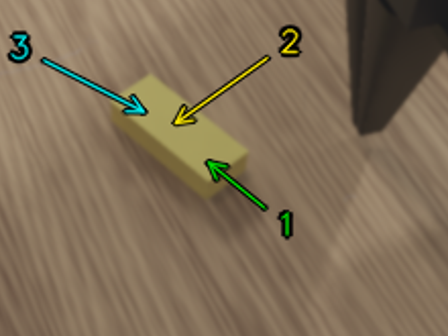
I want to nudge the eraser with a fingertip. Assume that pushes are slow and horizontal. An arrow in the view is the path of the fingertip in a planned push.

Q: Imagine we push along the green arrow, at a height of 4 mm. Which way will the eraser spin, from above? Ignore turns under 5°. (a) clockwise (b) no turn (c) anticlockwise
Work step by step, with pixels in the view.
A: The push goes from [264, 207] to [209, 162].
In the view, it goes mostly left.
The center of mass is at [177, 135].
The push's line passes through the center of mass.
Pushing left, through the center of mass, slides it with almost no turn.
Answer: b
